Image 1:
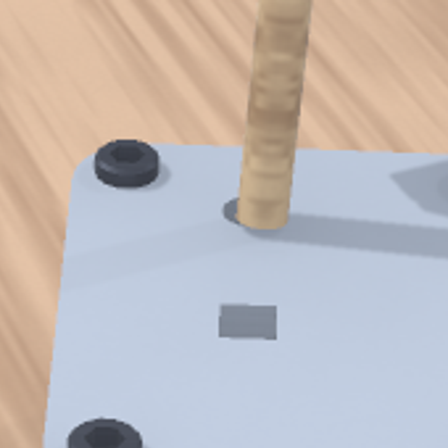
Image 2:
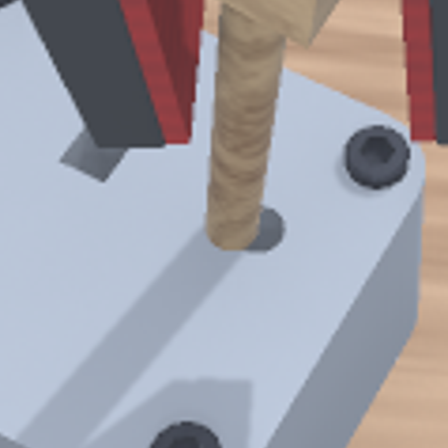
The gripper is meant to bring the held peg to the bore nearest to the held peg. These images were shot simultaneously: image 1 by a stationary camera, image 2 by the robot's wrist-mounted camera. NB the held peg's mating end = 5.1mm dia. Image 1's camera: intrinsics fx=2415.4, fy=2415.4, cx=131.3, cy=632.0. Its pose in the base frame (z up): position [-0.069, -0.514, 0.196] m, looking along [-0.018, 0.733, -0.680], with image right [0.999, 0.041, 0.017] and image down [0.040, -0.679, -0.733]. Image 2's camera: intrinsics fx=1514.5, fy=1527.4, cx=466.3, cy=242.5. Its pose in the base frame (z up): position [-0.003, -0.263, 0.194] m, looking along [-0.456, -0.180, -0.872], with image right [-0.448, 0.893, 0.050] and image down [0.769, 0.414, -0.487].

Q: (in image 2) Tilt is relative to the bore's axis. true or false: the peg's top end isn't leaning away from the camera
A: true
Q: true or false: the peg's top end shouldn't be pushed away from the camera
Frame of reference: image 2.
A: false
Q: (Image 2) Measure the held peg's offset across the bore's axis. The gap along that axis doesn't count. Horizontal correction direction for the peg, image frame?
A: right
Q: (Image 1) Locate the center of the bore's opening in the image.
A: (249, 211)
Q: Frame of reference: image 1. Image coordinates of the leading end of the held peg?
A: (262, 218)
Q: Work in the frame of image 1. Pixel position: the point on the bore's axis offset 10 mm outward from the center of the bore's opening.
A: (254, 123)
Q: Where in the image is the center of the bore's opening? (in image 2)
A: (258, 229)
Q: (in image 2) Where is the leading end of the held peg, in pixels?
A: (231, 226)
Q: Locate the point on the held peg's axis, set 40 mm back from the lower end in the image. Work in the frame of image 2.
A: (254, 18)
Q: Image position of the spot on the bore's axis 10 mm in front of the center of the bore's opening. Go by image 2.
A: (250, 175)
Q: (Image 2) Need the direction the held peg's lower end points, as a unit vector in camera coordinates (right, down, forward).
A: [-0.18, 0.37, 0.91]
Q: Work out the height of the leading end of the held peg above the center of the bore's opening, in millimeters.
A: 1 mm
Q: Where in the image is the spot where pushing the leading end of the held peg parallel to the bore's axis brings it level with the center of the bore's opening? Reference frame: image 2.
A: (232, 229)
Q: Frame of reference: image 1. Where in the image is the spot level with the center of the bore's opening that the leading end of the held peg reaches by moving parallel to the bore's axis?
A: (261, 224)
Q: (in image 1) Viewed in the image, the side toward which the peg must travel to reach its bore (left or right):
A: Left
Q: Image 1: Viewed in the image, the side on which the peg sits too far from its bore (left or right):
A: Right
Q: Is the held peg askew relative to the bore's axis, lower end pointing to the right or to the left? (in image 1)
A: Left
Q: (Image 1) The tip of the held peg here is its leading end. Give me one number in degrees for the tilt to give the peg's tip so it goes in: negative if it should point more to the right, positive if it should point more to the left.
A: -2°
